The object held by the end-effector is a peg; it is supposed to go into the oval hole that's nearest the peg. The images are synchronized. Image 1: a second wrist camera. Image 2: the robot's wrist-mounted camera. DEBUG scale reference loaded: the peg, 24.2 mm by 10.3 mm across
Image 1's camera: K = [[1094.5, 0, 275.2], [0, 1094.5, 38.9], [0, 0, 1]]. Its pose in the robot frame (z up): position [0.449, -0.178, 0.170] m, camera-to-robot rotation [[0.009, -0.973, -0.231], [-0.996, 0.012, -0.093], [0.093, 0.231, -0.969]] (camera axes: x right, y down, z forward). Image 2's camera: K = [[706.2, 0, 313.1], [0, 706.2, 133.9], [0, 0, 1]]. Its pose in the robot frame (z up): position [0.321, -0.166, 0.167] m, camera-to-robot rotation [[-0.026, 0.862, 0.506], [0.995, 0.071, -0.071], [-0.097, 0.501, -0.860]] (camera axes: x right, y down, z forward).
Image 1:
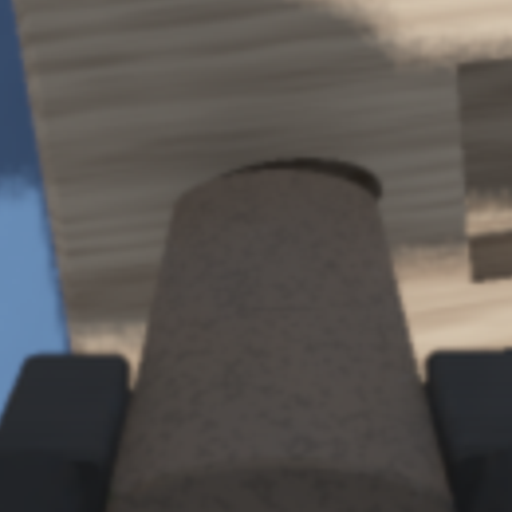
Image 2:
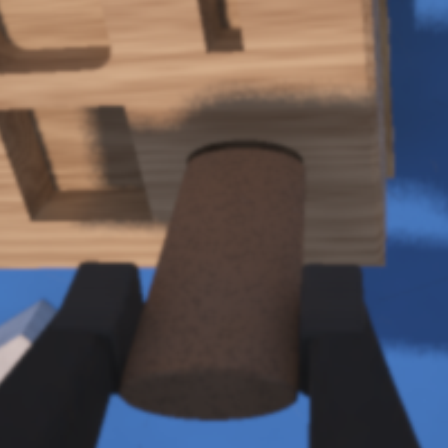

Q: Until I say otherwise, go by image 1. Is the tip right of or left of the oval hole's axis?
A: left
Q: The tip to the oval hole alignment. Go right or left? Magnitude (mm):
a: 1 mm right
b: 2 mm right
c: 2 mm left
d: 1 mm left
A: a
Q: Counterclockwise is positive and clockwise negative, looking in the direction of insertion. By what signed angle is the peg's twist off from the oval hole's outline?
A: -5.5°
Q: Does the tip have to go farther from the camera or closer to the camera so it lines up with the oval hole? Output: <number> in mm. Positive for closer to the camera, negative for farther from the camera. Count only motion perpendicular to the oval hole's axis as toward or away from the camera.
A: 0
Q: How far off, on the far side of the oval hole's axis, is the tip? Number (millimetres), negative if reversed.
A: 0
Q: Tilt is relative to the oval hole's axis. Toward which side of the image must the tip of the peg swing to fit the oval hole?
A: Left
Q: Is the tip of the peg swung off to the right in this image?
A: Yes.
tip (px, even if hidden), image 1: (275, 209)
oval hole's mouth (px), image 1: (281, 202)
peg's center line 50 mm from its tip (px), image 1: (278, 473)
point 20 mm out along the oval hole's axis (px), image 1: (300, 275)
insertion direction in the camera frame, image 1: [-0.09, -0.23, 0.97]
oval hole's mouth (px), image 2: (243, 162)
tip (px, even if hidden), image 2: (246, 169)
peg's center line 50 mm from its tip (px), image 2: (213, 362)
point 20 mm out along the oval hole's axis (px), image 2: (223, 221)
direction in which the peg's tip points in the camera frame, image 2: [0.01, -0.50, 0.86]
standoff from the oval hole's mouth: 2 mm
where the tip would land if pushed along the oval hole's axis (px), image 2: (248, 163)
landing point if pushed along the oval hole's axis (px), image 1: (273, 202)
